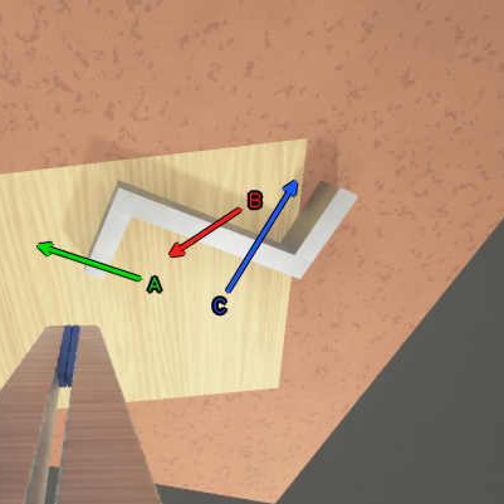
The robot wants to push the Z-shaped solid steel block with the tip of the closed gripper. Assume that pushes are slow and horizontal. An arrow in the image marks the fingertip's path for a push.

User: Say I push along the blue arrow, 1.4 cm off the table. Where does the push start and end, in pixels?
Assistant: From (228, 290) to (294, 183)

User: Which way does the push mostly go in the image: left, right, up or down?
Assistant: up

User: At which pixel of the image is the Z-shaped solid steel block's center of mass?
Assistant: (211, 230)

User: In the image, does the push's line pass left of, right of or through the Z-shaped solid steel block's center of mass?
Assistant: Right of it

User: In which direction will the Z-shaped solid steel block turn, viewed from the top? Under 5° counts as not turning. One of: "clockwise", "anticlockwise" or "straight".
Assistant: anticlockwise
